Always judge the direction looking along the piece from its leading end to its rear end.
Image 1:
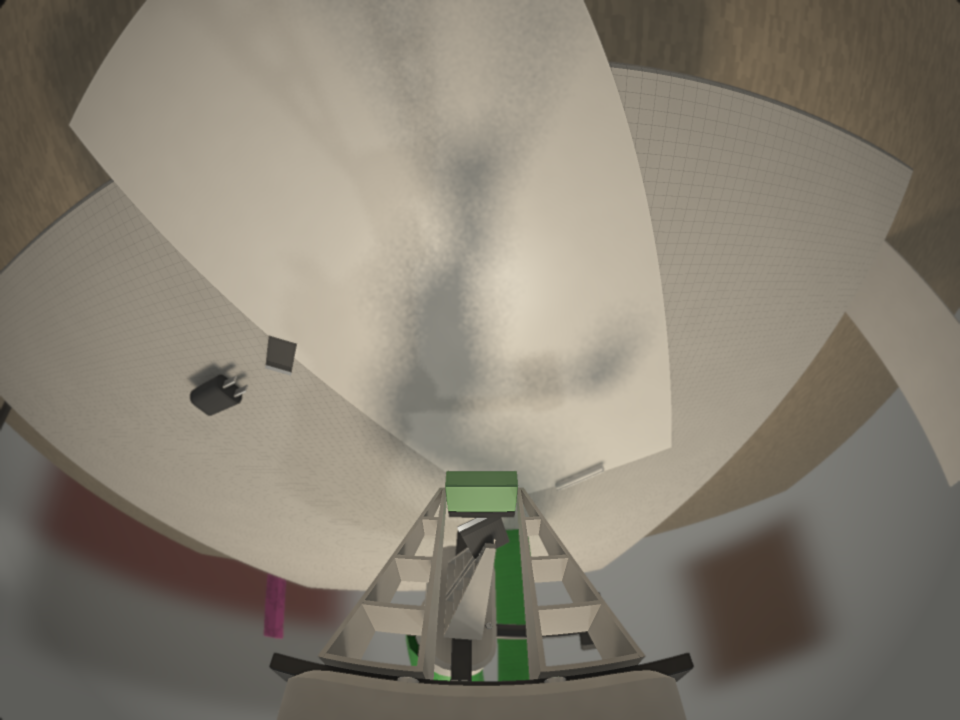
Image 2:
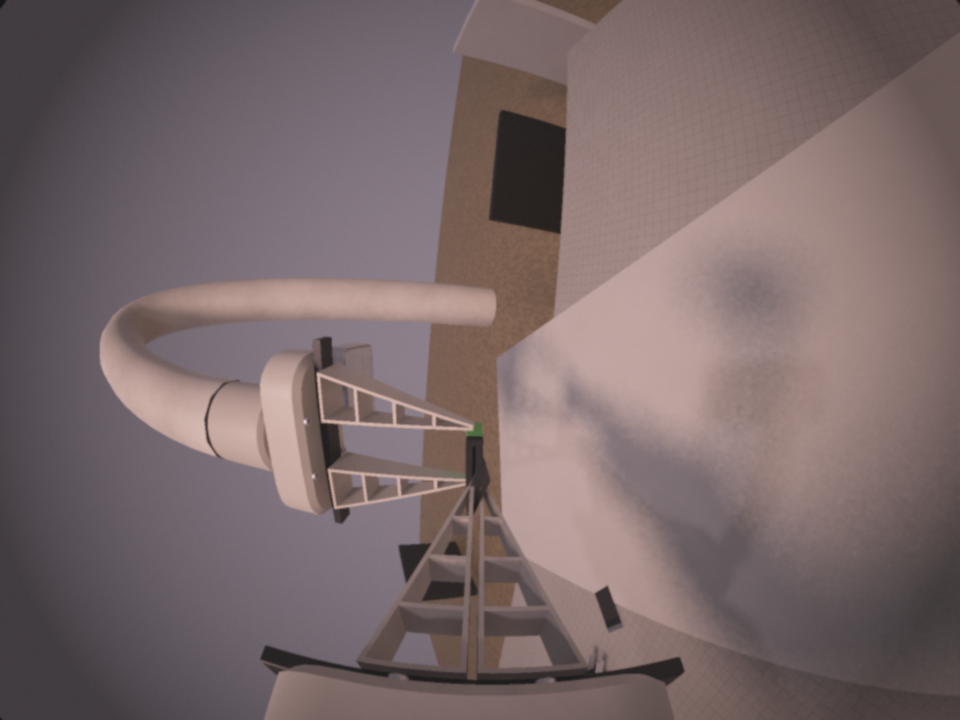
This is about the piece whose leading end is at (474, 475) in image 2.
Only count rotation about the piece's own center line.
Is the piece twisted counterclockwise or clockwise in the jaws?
counterclockwise
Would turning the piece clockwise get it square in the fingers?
yes
